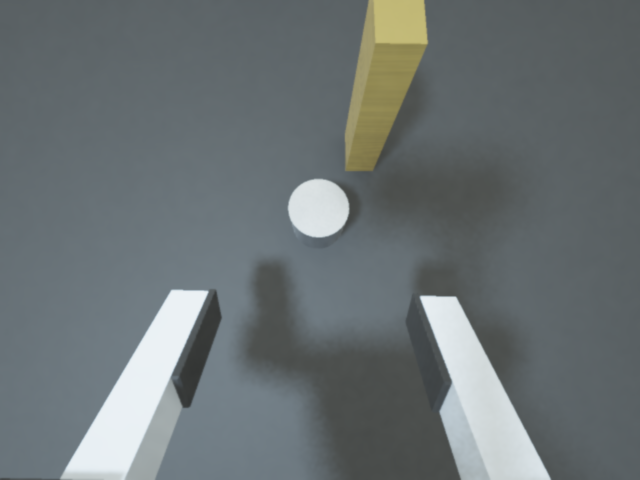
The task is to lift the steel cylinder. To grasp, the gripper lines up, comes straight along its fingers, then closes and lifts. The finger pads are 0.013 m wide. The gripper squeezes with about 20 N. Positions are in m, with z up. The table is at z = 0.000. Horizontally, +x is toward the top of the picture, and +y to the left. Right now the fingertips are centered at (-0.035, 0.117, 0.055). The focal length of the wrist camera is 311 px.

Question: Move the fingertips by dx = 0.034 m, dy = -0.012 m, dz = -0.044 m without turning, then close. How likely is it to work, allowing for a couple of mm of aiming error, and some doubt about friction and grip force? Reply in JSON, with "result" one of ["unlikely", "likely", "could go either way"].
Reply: {"result": "could go either way"}

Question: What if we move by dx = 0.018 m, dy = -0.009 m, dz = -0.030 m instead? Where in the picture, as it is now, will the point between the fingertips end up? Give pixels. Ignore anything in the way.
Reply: (334, 263)

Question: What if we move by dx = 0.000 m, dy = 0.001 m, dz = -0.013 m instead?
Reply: (311, 305)

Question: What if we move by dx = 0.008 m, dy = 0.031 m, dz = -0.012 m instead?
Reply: (231, 284)
